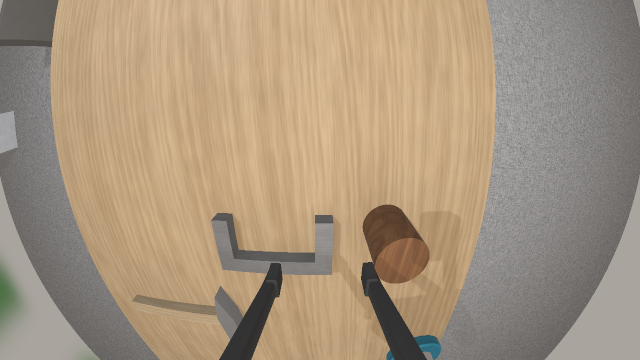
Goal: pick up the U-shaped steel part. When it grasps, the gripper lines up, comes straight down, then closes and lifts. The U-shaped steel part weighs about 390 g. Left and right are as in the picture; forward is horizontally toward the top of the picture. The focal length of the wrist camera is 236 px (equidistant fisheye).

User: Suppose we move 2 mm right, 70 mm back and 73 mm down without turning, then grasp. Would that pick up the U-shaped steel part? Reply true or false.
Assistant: false

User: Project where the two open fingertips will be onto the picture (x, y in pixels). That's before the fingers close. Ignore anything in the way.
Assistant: (298, 277) and (346, 277)

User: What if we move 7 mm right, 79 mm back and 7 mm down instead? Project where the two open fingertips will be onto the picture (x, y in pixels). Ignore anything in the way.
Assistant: (300, 335) and (358, 334)

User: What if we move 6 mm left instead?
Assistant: (272, 271) and (351, 271)
